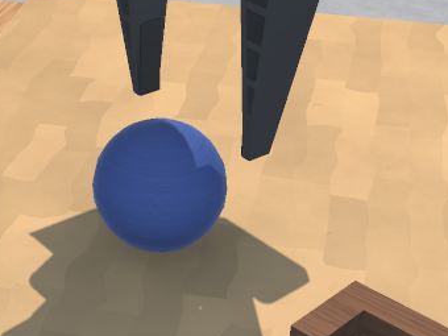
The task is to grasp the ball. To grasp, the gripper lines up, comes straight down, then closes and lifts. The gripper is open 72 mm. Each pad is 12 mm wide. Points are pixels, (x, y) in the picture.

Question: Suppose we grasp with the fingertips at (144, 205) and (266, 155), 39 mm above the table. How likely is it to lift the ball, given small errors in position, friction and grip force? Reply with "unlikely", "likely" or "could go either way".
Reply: unlikely
